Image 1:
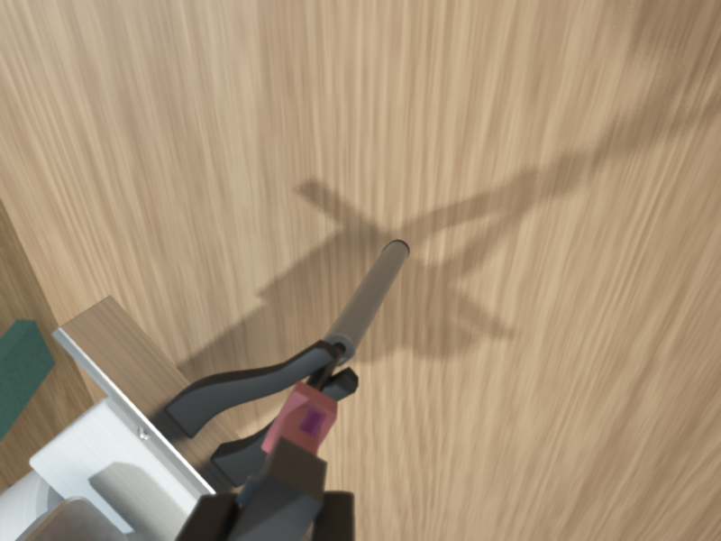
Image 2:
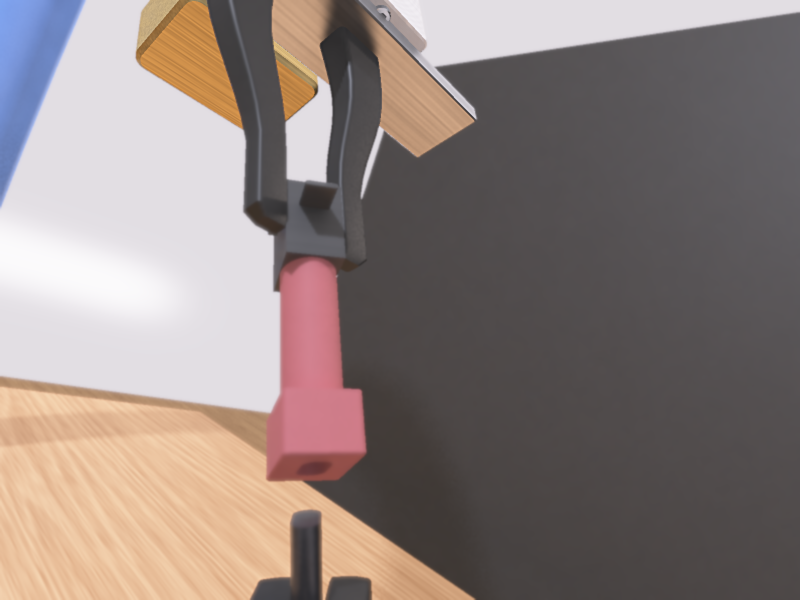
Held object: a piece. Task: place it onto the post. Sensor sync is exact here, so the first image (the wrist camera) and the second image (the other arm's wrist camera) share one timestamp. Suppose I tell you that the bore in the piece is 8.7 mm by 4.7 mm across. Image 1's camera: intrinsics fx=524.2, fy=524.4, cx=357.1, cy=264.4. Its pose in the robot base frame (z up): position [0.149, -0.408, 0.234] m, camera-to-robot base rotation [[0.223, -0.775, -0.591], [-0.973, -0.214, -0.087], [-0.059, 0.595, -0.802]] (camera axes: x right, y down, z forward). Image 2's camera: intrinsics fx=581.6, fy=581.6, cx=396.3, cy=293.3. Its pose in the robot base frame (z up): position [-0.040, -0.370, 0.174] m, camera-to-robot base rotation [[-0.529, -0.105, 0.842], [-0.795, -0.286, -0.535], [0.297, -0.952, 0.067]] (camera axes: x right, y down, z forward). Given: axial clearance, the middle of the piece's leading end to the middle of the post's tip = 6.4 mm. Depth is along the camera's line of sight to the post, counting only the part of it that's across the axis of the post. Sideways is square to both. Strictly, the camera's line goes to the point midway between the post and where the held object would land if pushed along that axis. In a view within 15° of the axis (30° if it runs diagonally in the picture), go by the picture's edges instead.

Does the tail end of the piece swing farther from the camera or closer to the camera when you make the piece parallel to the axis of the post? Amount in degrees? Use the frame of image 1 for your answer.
farther, 25.0°
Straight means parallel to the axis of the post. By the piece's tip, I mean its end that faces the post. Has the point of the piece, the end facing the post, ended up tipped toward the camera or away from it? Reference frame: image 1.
Away from it
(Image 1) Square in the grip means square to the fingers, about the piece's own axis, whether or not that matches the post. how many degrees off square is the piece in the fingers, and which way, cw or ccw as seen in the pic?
31.4° cw
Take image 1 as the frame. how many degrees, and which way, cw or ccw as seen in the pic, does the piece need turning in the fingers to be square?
31.4° ccw
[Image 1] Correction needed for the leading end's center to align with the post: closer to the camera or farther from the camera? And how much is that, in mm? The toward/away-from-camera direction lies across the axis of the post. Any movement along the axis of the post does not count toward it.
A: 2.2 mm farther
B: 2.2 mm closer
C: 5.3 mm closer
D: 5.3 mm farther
A
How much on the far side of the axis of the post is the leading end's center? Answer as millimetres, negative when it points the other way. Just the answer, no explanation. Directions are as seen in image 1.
-2.2
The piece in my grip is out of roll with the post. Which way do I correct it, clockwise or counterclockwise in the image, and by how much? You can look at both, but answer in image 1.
Clockwise, by 15.9°.
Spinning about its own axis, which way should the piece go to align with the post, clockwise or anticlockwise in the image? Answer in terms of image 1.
It should go clockwise.
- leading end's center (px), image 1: (303, 418)
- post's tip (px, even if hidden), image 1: (303, 404)
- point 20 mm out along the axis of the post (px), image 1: (271, 456)
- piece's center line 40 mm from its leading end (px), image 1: (282, 494)
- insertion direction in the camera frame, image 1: [0.27, -0.37, 0.89]
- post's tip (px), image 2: (306, 518)
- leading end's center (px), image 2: (313, 468)
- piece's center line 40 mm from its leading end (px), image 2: (307, 248)
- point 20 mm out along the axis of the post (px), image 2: (304, 379)
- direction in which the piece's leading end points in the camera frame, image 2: [0.10, 0.87, -0.49]
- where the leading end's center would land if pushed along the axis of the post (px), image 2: (314, 512)
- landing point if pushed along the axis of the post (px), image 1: (312, 402)
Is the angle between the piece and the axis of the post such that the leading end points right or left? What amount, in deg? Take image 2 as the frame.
right, 0.7°
